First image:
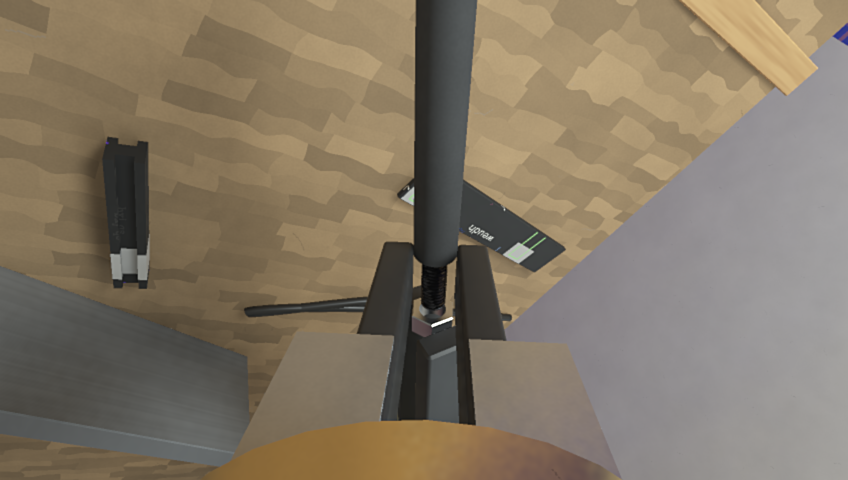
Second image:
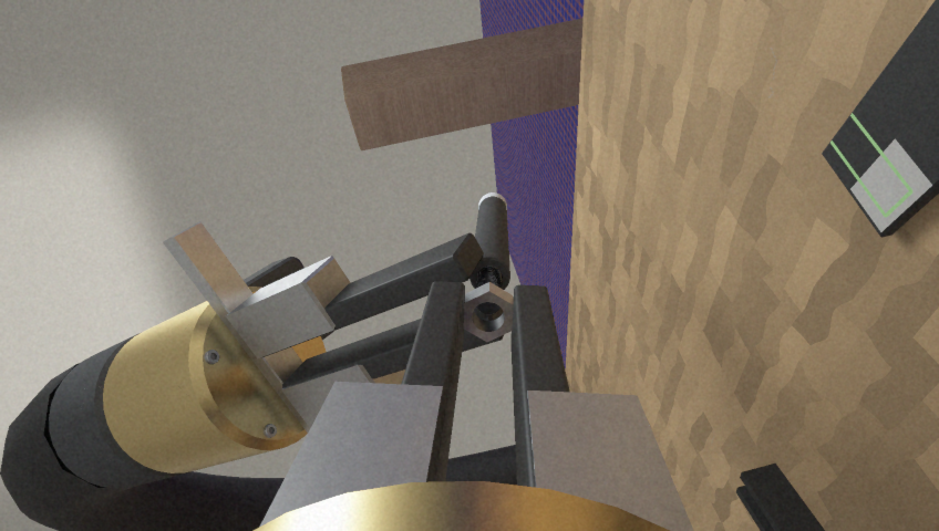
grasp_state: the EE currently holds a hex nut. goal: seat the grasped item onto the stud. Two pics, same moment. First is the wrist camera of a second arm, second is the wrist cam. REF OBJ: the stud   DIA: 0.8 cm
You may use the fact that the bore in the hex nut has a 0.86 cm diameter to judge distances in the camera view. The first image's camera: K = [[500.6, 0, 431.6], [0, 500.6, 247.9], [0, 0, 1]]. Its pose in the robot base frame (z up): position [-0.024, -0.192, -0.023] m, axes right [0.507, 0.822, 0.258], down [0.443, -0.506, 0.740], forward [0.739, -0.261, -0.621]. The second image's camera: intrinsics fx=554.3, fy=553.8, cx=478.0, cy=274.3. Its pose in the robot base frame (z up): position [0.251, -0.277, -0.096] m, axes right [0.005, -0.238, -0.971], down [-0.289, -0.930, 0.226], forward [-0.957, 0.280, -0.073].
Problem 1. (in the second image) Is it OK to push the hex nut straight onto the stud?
Yes. It's lined up and straight, so guide it straight on.

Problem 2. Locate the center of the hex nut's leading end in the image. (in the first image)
[432, 308]

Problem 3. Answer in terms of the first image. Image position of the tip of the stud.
[433, 302]

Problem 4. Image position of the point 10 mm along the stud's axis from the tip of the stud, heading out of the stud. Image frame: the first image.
[432, 324]

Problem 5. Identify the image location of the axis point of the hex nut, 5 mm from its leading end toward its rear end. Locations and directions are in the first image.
[432, 319]

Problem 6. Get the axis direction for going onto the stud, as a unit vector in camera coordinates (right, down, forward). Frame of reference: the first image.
[0.03, -0.78, -0.62]

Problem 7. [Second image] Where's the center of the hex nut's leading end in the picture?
[488, 306]

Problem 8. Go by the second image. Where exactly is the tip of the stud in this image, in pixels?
[488, 302]

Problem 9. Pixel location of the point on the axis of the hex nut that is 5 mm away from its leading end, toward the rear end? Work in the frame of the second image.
[488, 314]

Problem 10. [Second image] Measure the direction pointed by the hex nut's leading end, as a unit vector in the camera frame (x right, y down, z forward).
[0.03, -0.35, 0.93]

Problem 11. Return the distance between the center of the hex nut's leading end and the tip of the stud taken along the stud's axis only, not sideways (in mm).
2.8 mm

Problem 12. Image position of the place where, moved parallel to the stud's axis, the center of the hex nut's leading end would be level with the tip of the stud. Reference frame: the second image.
[488, 302]

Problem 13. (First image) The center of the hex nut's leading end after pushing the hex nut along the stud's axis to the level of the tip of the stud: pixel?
[433, 302]
